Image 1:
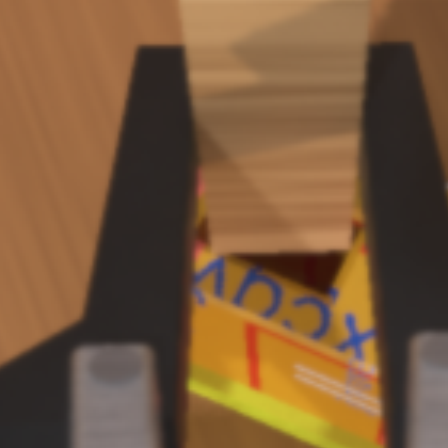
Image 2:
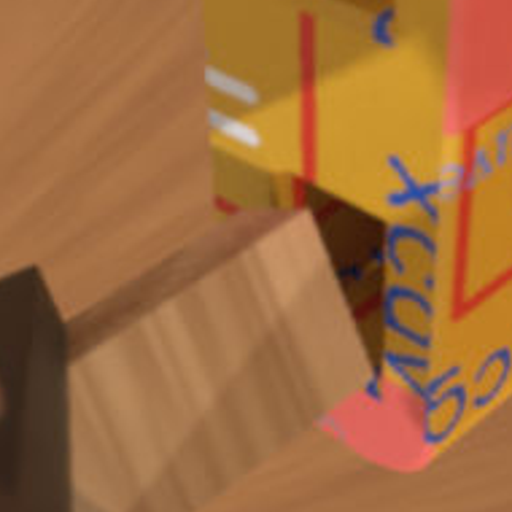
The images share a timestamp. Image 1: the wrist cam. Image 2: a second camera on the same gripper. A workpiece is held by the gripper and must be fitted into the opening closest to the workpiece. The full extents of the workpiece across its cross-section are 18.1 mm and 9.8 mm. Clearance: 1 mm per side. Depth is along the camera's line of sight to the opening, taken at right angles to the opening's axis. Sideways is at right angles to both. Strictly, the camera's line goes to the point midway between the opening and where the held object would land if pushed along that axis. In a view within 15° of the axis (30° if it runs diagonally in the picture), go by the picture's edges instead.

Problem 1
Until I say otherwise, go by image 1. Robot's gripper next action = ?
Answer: Roll the workpiece 27 degrees clockwise, as seen from its tail end. Then slide it straight in.
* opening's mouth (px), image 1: (278, 226)
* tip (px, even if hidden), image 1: (280, 218)
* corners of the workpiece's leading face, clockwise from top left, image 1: (215, 190), (343, 186), (346, 247), (215, 251)
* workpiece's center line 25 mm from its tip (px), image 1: (278, 141)
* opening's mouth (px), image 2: (327, 284)
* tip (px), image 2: (311, 289)
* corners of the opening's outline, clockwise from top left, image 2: (280, 177), (376, 228), (372, 387), (284, 332)
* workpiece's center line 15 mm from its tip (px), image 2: (198, 367)
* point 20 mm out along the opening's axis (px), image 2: (178, 389)
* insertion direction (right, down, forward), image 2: [0.77, -0.46, 0.44]
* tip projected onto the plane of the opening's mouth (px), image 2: (322, 281)
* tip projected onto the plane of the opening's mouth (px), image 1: (280, 223)
